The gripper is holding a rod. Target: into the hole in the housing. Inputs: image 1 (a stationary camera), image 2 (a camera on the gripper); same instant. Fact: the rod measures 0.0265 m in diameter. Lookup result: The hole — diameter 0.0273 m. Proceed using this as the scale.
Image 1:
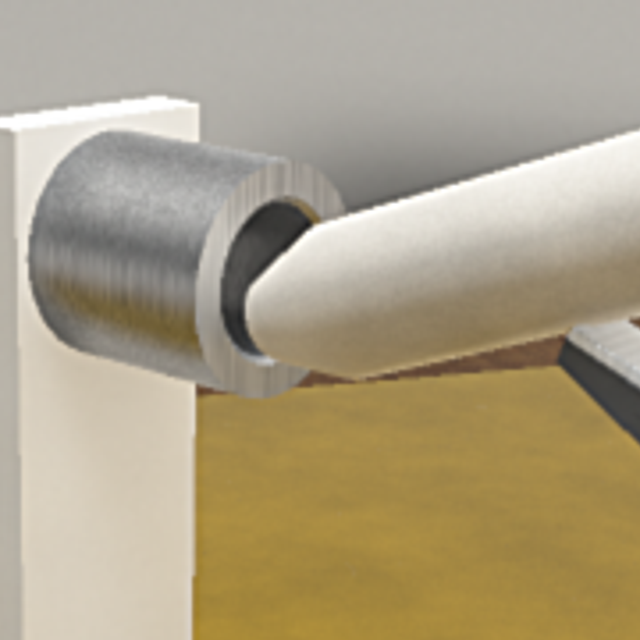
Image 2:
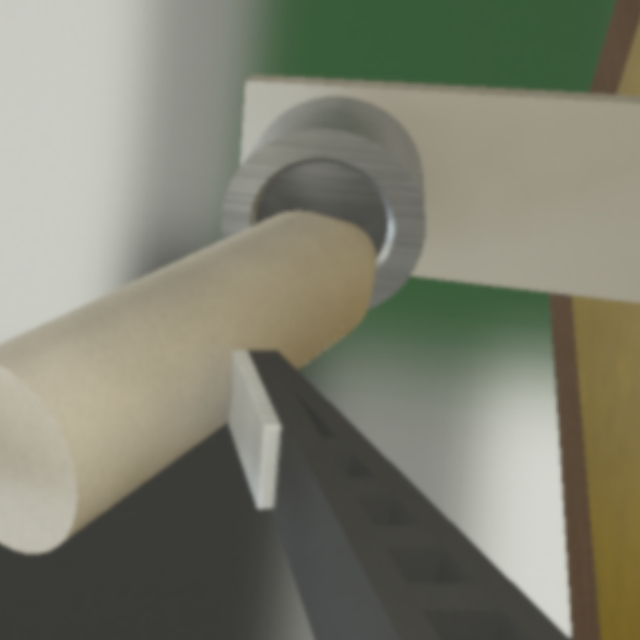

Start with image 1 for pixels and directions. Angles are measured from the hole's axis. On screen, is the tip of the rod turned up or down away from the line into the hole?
down

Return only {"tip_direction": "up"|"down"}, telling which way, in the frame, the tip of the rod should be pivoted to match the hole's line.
{"tip_direction": "up"}

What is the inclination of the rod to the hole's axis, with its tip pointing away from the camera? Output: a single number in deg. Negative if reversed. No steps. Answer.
+7

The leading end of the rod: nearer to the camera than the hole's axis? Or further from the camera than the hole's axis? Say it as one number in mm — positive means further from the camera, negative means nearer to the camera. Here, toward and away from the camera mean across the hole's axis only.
-3.0

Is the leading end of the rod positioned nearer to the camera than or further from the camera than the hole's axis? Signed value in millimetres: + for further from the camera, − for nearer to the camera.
-3.0
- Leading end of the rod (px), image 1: (276, 318)
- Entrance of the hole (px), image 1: (277, 281)
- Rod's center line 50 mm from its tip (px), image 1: (505, 259)
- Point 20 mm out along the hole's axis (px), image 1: (367, 302)
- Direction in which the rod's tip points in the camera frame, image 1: [-0.75, 0.13, 0.65]
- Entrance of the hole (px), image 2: (320, 225)
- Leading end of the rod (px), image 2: (341, 256)
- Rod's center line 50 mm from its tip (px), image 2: (211, 332)
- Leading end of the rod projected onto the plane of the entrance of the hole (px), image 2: (342, 249)
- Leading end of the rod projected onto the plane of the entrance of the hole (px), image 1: (258, 314)

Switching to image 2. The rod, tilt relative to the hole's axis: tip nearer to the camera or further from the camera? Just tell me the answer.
Nearer

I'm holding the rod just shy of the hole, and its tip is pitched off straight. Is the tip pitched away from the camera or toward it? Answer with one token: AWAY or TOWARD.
TOWARD

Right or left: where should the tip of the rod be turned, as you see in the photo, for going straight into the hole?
left
